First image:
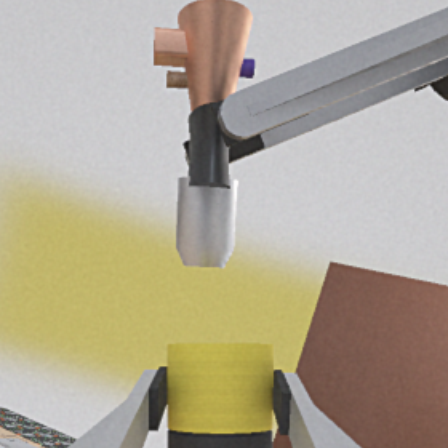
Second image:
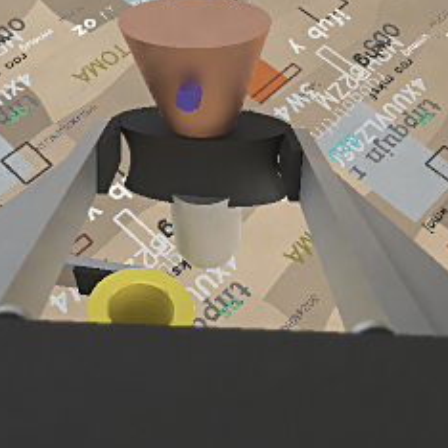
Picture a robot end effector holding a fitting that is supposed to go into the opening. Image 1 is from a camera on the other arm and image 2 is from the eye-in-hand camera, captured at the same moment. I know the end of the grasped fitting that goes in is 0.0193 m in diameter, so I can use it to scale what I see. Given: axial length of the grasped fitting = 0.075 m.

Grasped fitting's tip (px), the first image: (203, 266)
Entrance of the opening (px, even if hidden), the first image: (220, 344)
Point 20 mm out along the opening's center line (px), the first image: (220, 279)
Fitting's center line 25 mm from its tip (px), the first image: (207, 188)
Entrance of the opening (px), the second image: (141, 307)
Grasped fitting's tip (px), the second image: (208, 251)
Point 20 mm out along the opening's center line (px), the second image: (146, 263)
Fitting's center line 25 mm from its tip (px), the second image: (204, 187)
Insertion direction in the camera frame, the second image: [-0.12, 0.76, 0.63]
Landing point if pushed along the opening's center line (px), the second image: (198, 310)
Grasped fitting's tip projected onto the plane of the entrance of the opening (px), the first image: (203, 345)
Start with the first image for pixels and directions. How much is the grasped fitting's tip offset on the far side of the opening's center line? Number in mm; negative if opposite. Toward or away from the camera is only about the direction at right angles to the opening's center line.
16.7
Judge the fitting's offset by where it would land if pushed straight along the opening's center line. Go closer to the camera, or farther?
Closer.
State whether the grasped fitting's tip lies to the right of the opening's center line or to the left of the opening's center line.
Left
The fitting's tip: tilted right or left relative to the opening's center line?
Left
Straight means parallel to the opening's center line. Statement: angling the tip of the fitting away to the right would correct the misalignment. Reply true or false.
true
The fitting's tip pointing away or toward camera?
away
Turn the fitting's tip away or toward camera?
toward
